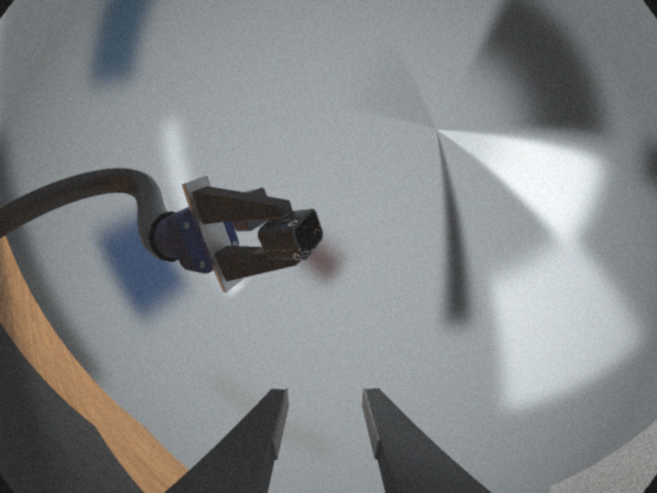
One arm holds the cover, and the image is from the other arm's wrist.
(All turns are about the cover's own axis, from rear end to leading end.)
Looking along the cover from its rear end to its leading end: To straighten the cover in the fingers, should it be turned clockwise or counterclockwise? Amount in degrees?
8° counterclockwise
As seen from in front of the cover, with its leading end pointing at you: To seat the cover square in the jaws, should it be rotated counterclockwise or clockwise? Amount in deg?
8° clockwise
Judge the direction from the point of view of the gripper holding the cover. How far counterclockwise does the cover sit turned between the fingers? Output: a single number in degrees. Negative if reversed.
-8
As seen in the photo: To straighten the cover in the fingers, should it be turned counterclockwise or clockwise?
clockwise
